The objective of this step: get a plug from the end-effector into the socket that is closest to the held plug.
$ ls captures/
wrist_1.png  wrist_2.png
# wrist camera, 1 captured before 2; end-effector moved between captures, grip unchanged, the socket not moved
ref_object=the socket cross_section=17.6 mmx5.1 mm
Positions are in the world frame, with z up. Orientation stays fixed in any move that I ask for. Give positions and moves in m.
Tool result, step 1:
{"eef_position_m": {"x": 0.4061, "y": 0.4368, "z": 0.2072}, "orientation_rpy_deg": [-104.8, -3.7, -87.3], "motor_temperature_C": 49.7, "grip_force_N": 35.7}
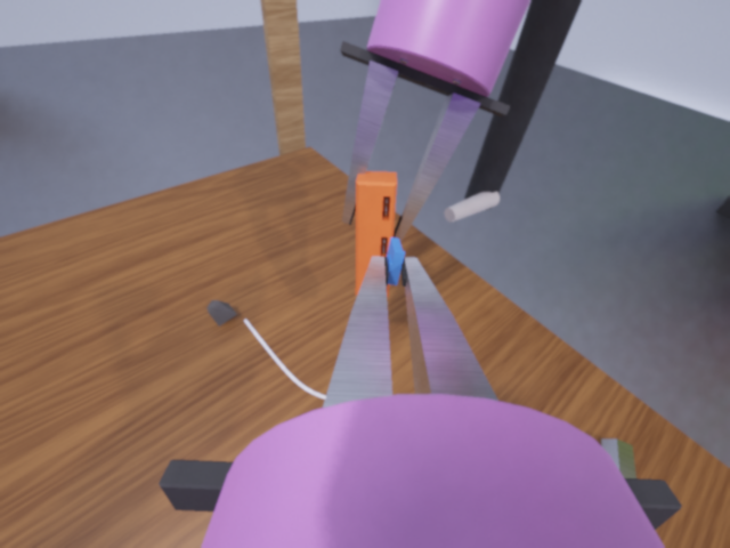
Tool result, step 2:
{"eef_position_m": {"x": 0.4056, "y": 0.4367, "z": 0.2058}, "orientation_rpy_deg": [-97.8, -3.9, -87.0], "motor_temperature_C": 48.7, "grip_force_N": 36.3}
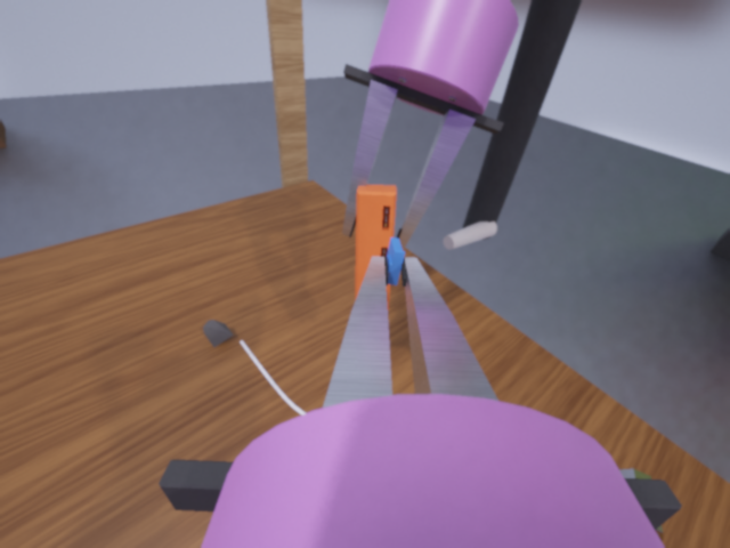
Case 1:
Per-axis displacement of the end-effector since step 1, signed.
{"x": -0.0005, "y": -0.0001, "z": -0.0014}
